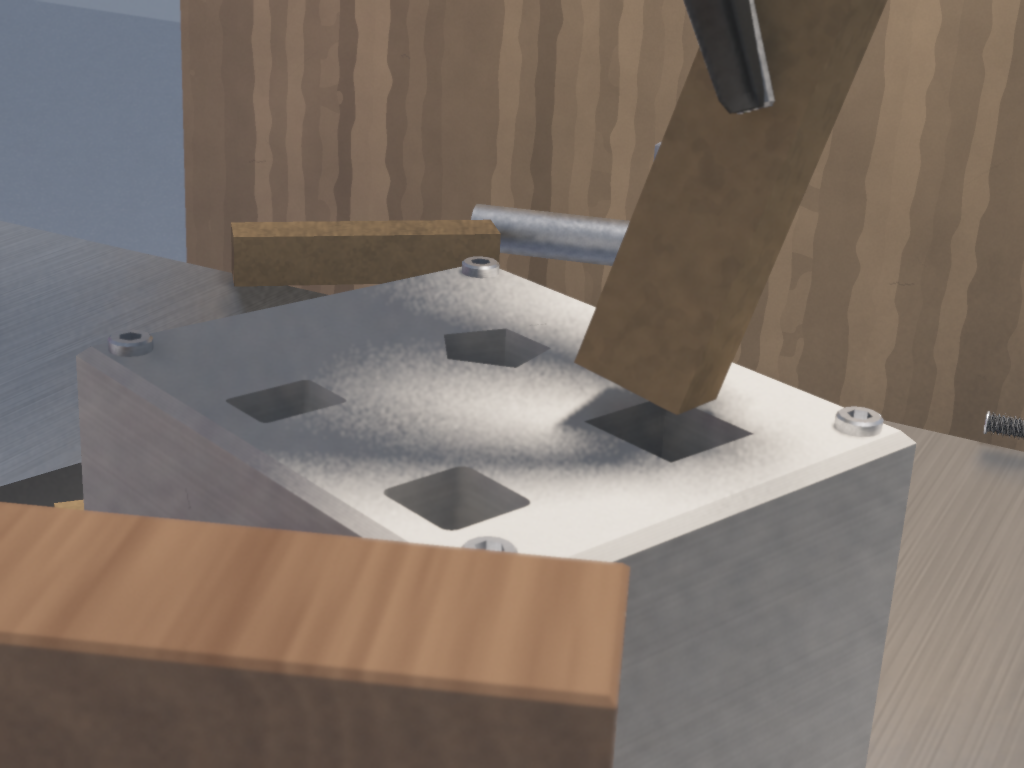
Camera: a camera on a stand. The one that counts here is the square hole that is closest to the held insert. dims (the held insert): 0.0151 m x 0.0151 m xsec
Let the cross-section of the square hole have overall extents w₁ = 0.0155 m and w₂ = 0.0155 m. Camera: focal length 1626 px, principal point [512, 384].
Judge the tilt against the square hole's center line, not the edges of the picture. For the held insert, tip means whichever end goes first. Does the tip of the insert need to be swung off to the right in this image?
Yes.
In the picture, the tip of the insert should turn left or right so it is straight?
right
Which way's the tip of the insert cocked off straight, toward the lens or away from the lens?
Toward
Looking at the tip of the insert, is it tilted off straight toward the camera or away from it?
Toward
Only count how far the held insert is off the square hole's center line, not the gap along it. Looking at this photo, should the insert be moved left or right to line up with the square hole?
It should be moved right.
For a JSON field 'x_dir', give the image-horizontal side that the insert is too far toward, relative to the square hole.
left
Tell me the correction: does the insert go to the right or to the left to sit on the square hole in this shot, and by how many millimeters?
To the right, 3.4 millimeters
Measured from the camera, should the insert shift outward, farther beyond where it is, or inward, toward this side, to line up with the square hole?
Inward
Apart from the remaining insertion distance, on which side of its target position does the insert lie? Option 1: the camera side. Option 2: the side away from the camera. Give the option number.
2
